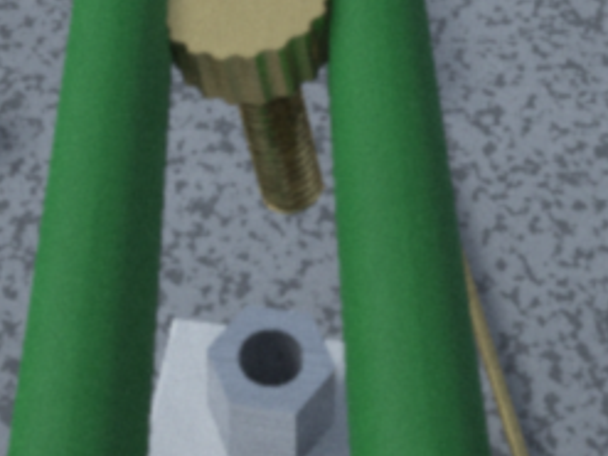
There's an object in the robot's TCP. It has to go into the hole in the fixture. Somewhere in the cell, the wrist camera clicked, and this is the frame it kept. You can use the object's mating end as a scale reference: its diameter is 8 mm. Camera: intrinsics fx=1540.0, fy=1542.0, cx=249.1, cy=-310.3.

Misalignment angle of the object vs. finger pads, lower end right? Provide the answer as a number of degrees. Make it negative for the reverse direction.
10.4

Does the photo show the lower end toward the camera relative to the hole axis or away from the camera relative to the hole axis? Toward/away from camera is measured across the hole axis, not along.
away

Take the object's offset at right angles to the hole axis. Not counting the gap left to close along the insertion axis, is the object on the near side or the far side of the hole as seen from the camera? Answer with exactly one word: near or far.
far

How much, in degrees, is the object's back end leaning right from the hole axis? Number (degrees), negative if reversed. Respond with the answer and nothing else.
-10.3

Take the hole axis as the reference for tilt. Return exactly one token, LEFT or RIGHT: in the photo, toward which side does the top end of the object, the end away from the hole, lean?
LEFT

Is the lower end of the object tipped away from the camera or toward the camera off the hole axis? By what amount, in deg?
0.9° away

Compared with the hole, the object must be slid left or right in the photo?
Left

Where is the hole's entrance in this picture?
(271, 357)

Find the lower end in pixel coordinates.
(292, 189)

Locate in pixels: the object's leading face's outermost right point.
(323, 186)

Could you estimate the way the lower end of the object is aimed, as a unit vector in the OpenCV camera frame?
[0.18, 0.84, 0.50]

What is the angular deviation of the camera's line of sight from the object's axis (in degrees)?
41.8

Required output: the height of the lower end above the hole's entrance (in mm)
27.0

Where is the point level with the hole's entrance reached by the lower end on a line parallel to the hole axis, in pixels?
(289, 335)
